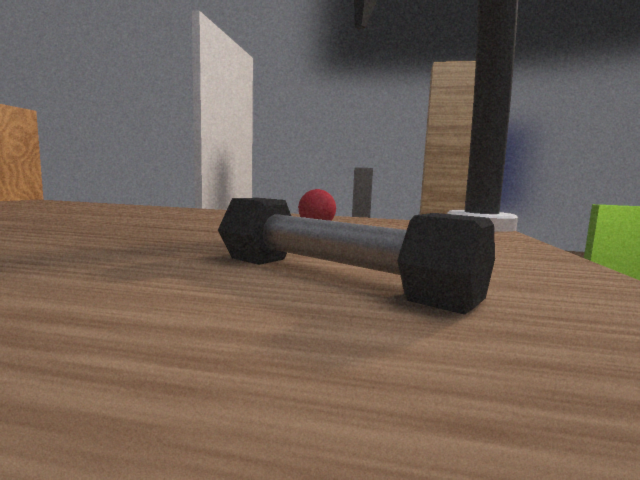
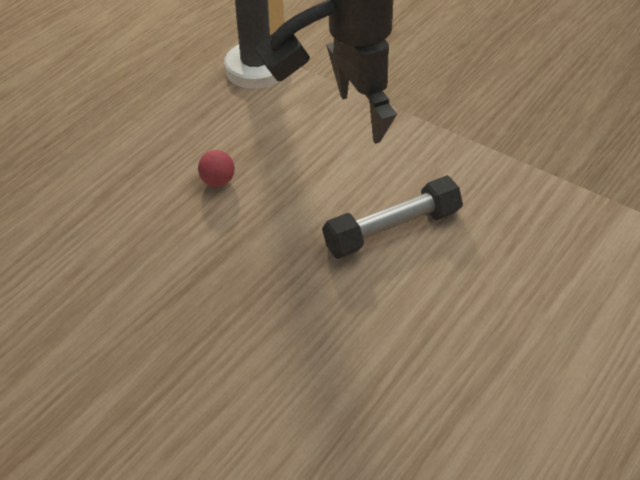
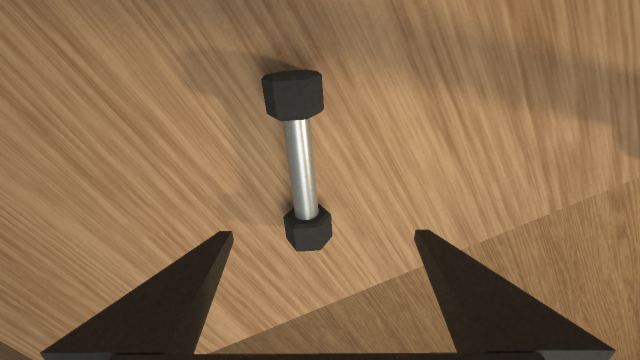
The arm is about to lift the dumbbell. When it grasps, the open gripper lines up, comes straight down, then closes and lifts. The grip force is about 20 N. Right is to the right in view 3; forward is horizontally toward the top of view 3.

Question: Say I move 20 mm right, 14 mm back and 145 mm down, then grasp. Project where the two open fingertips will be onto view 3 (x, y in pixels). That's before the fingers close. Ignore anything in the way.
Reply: (301, 146) and (387, 145)

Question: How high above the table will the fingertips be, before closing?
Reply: 20 mm

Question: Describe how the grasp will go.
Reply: A finger hits the dumbbell on the way in.

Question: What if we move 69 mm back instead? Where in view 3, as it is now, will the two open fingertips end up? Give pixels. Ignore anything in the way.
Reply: (251, 339) and (394, 338)

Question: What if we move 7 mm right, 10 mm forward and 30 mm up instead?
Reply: (223, 268) and (468, 266)

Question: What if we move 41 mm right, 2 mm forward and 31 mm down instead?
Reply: (328, 195) and (477, 194)
